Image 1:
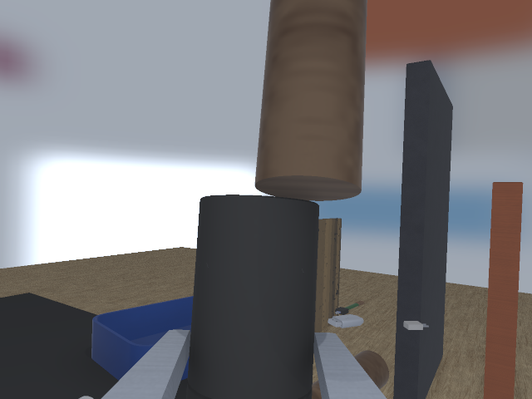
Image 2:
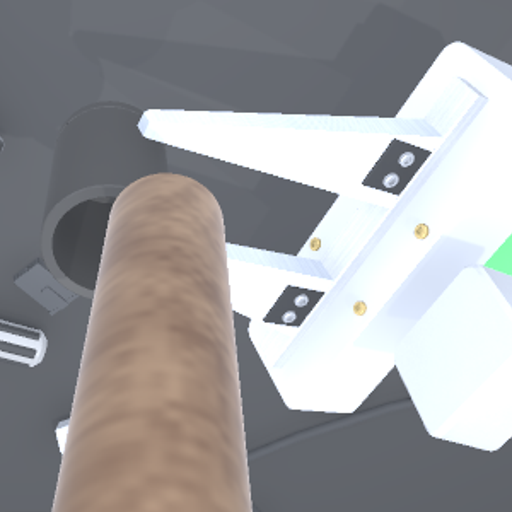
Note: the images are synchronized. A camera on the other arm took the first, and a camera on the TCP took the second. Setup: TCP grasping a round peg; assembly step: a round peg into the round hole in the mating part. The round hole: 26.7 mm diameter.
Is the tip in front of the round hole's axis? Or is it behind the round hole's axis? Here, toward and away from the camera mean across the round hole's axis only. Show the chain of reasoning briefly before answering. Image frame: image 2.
Image 2: tip at [166, 226], round hole at [108, 246]
Image 1: tip at [307, 189], round hole at [259, 202]
Let g be the gap along the axis, d the offset away from image 2's camera, and s the offset to the right in image 2
s ≈ 13.5 mm
In image 2 it looks -4.8 mm out along the axis: 0.53 g + 0.85 d - 0.06 s = -4.8
In image 1 it looks 3.7 mm out along the axis: 1.0 g + 0.04 d + 0.09 s = 3.7
Solving: g = 2.7 mm, d = -6.4 mm
Final answer: in front
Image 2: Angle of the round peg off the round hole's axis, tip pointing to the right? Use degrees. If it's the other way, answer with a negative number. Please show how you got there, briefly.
Tip at [166, 226]
50 mm back along its center line: [160, 357]
If it were straight, that would be at [181, 372]
The difference has a component of 21.5 px to the left
At about 5.78 px/mm, that's 21.5 / 5.78 = 3.7 mm
Its back end leans asin(3.7 / 50) = 4° that way, so its tip points to the right
Final answer: 4
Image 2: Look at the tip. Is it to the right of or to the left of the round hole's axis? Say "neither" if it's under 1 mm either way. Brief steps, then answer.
Tip at [166, 226], round hole at [108, 246]
Gap along the axis ≈ 2.8 mm
Pushed straight in, it lands at [165, 220]
Its miss has a component of 57.8 px to the right
Scale that way ≈ 4.28 px/mm
Offset = 57.8 / 4.28 = 13.5 mm
Final answer: right
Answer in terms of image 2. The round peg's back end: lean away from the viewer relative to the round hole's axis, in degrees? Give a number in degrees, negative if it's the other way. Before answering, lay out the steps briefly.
Tip at [166, 226]
50 mm back along its center line: [160, 357]
If it were straight, that would be at [181, 372]
The difference has a component of 14.6 px toward the viewer
At about 4.41 px/mm, that's 14.6 / 4.41 = 3.3 mm
Its back end leans asin(3.3 / 50) = 4° that way, so its tip points away from the viewer
Final answer: -4
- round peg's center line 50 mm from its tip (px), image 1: [317, 12]
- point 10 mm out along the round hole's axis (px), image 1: [261, 166]
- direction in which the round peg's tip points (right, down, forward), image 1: [-0.08, 0.98, -0.19]
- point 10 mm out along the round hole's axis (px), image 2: [108, 270]
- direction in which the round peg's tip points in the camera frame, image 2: [0.02, -0.50, 0.87]
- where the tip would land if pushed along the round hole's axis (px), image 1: [306, 200]
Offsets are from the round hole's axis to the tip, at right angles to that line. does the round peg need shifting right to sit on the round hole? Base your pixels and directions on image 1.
no
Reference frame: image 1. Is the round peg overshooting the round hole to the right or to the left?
right
